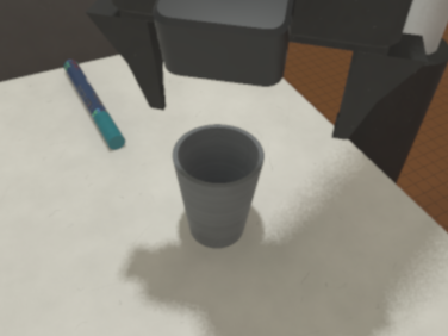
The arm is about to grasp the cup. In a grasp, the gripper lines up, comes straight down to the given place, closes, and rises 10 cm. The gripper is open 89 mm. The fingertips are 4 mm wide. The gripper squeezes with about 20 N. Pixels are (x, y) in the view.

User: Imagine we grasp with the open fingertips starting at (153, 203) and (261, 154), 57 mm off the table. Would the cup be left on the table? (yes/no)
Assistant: no
